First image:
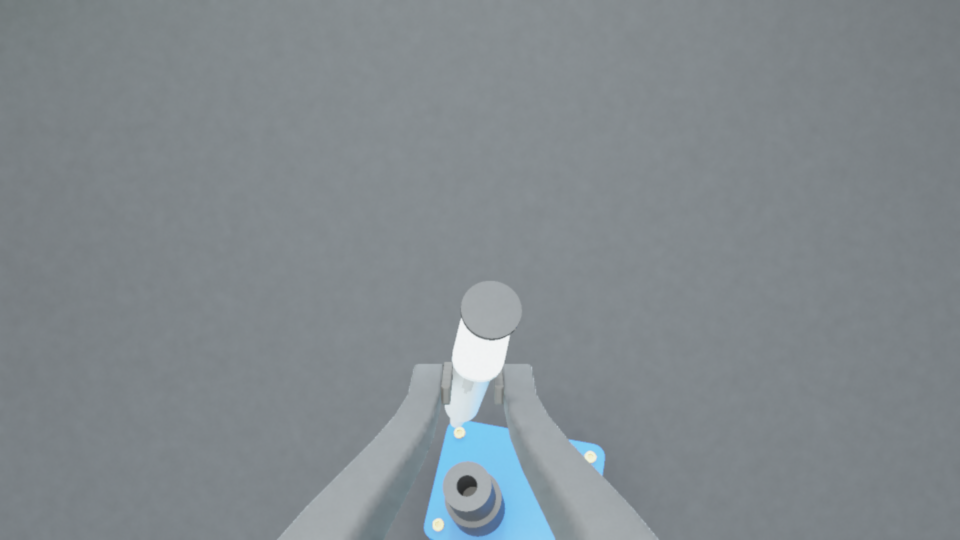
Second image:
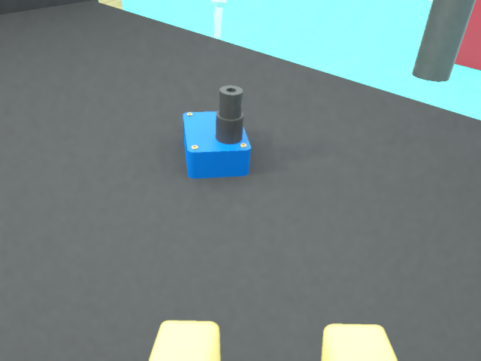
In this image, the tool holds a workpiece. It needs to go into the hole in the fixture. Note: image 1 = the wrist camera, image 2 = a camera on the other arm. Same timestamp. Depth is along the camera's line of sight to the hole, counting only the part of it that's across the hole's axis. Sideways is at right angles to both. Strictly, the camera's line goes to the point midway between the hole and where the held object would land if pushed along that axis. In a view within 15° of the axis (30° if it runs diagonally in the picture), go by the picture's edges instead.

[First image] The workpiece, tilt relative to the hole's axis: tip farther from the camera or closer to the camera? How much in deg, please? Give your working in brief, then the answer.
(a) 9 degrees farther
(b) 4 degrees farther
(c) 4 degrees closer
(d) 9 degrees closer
Tip at [456, 421]
50 mm back along its center line: [470, 377]
If it were straight, that would be at [431, 359]
The difference has a component of 31.5 px closer to the camera
At about 3.86 px/mm, that's 31.5 / 3.86 = 8.2 mm
Its upper end leans asin(8.2 / 50) = 9° that way, so its tip points farther from the camera
=> a
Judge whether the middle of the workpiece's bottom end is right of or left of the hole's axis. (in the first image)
Right
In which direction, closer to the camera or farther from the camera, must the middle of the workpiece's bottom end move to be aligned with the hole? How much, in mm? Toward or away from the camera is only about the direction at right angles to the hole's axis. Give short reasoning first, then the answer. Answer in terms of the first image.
The first image: tip at [456, 421], hole at [466, 485]
The second image: tip at [217, 37], hole at [231, 90]
Let g be the gap along the axis, d the offset away from the first image's camera, and s the offset to the right in the first image
s ≈ 5.6 mm
In the first image it looks 18.0 mm out along the axis: 0.24 g + 0.97 d - 0.04 s = 18.0
In the second image it looks 32.5 mm out along the axis: 0.92 g - 0.29 d + 0.27 s = 32.5
Solving: g = 36.7 mm, d = 9.7 mm
=> Closer, 9.7 mm
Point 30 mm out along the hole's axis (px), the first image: [455, 463]
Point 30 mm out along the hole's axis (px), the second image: [233, 47]
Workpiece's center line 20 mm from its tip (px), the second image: [218, 3]
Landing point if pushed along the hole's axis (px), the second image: [216, 91]
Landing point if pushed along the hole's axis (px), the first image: [470, 453]
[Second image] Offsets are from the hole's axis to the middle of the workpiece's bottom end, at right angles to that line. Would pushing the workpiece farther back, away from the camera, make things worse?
No
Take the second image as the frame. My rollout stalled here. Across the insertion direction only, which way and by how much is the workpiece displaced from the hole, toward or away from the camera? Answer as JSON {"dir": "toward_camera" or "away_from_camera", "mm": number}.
{"dir": "toward_camera", "mm": 3.0}
